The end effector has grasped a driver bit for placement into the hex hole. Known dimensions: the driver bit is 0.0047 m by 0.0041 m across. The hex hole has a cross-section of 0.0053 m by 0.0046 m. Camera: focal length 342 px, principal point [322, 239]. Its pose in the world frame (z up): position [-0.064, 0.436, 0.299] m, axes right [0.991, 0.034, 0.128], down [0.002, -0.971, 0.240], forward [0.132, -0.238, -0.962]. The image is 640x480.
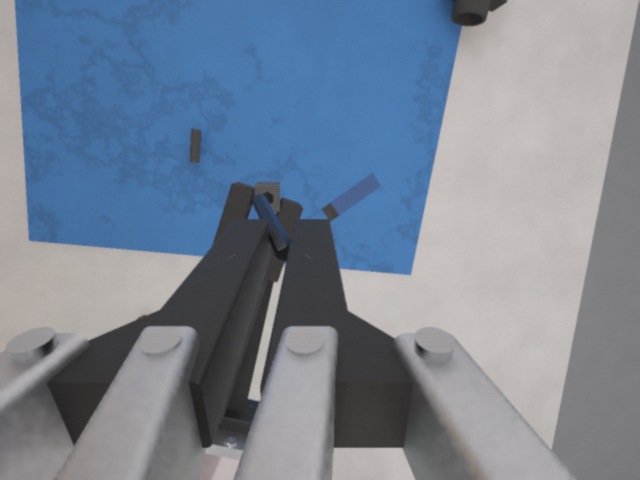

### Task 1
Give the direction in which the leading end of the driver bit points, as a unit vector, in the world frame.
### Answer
[-0.22, 0.21, -0.95]

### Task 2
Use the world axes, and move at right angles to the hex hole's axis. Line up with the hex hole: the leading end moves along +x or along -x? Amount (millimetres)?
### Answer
+x, 2.1 mm

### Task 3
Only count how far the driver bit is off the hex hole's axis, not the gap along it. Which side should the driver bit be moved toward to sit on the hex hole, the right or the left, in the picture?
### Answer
right

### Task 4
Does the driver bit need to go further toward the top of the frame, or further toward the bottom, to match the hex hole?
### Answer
Further toward the bottom

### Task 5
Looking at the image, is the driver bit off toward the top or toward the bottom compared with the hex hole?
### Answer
It's off toward the top of the image.

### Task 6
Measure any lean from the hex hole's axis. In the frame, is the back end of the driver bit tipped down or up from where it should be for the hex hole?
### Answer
down

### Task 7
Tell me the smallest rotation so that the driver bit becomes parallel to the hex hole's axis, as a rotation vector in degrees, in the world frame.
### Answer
[-14, -13, 0]

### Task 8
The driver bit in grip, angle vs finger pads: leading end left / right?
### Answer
left

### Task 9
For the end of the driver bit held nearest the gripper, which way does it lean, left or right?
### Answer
right

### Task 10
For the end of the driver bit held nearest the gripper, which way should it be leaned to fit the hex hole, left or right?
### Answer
left

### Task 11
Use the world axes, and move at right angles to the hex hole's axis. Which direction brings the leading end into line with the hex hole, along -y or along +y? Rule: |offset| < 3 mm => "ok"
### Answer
ok

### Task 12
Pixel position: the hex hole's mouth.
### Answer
[267, 198]

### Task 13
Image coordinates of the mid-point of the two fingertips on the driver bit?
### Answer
[282, 238]

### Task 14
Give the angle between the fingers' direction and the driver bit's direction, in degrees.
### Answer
20°

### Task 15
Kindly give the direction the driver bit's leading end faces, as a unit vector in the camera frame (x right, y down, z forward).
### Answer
[-0.33, -0.44, 0.84]

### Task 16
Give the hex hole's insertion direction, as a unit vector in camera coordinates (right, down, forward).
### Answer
[-0.13, -0.22, 0.97]

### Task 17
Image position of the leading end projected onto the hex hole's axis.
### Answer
[265, 204]

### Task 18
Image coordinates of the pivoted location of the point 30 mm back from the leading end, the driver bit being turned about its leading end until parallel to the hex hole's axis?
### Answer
[252, 213]

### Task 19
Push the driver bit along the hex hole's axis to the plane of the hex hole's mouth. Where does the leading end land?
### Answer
[261, 194]
